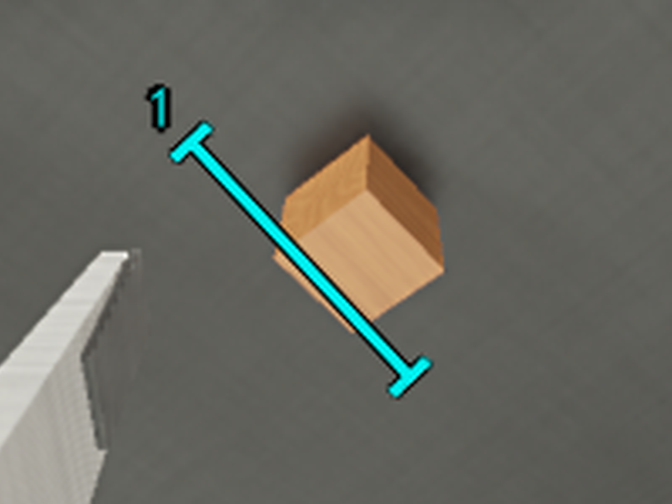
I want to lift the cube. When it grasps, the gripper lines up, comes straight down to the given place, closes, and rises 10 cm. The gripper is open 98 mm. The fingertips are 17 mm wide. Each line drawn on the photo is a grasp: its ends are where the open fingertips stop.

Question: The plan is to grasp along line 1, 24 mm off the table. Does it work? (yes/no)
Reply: yes
